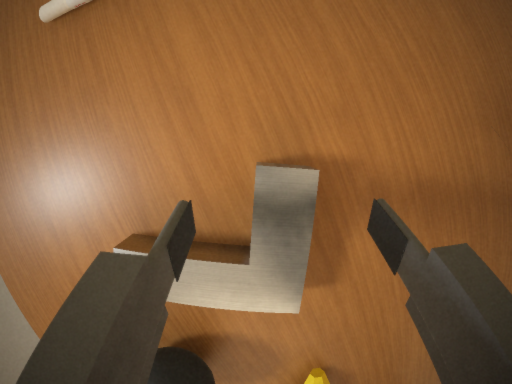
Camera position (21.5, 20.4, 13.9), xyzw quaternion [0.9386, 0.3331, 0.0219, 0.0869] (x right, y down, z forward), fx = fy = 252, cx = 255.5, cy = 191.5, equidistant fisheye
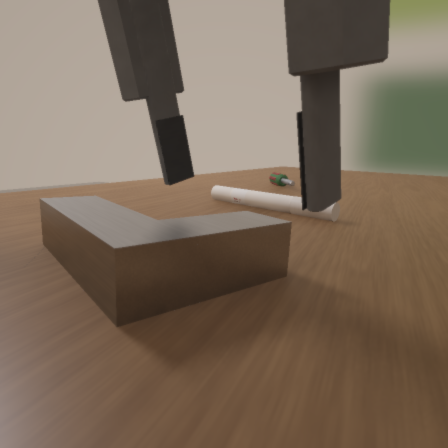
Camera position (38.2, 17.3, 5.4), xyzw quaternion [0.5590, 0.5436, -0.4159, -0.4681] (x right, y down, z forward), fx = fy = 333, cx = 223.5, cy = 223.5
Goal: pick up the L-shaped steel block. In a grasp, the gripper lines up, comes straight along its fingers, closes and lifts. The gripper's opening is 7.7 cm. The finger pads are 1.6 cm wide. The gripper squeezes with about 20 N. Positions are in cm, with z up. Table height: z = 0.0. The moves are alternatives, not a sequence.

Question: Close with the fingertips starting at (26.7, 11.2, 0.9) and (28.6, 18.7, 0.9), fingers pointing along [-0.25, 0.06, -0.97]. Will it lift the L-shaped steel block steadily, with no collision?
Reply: No.

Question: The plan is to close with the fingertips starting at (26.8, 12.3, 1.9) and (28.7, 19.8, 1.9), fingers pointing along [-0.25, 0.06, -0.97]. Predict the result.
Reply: It slips out as the fingers close.

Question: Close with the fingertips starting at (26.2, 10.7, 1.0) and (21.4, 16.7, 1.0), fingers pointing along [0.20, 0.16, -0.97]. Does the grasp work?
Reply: Yes

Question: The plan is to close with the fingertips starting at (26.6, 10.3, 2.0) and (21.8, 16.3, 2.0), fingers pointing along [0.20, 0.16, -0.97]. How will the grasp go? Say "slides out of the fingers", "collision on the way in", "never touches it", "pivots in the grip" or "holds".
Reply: holds

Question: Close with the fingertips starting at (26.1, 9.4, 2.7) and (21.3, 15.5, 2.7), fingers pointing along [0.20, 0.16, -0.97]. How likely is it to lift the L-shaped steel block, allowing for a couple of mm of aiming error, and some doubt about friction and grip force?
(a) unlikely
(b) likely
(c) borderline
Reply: c

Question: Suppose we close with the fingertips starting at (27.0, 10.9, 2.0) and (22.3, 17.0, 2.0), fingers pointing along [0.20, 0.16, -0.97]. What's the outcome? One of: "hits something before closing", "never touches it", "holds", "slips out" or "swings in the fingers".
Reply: holds

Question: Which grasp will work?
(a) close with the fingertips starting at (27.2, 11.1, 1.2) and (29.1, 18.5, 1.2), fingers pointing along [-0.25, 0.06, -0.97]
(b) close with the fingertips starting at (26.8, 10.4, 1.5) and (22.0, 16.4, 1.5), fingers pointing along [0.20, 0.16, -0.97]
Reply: (b)

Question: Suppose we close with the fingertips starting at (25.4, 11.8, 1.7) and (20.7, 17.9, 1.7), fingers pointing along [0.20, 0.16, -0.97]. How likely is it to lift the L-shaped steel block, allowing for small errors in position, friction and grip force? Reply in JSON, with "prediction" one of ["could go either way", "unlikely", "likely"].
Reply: {"prediction": "likely"}

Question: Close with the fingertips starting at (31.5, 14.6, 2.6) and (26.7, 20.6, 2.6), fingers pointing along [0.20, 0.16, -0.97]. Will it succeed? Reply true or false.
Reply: false

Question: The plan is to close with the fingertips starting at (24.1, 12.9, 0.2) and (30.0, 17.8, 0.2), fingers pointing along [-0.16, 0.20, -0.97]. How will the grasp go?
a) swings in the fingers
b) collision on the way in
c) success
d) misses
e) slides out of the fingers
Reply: b

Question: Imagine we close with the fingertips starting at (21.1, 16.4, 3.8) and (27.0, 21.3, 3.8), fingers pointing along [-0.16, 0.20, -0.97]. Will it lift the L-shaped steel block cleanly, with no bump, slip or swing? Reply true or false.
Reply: false
